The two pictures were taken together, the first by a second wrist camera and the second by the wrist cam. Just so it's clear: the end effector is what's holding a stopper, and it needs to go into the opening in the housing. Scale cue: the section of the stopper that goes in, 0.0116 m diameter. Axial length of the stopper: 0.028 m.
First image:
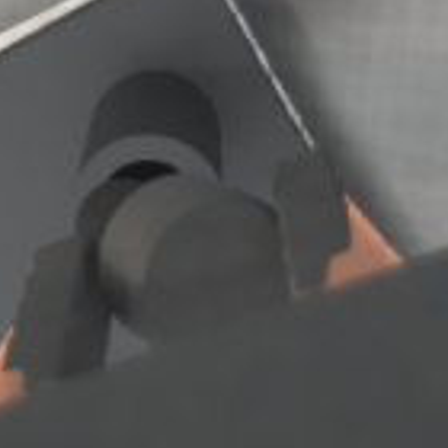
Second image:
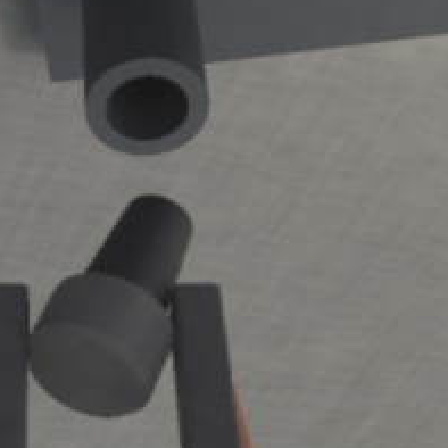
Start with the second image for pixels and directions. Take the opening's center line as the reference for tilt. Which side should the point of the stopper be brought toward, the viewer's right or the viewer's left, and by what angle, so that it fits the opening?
The viewer's left, 21°
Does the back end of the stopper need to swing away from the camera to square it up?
Yes
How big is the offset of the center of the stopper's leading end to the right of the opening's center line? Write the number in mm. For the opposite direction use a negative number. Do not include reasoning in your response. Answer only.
0.2
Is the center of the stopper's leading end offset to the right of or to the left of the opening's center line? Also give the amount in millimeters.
right, 0.2 mm
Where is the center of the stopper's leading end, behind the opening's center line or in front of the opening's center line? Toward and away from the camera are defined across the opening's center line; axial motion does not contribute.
behind
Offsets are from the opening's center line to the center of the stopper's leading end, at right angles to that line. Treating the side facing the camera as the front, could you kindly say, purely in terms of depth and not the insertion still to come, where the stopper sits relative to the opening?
Behind it
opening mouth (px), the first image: (148, 209)
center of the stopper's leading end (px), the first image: (119, 224)
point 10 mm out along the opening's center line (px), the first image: (145, 237)
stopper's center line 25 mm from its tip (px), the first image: (206, 273)
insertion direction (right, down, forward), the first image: [0.00, -0.18, 0.98]
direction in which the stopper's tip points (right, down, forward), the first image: [-0.35, -0.05, 0.94]
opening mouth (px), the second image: (147, 109)
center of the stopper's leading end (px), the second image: (158, 222)
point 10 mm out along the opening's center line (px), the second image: (151, 156)
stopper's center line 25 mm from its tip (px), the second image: (94, 357)
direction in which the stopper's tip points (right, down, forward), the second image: [0.37, -0.68, 0.64]
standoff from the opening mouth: 18.0 mm
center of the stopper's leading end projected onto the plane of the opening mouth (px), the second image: (151, 134)
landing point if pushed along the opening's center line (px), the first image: (126, 175)
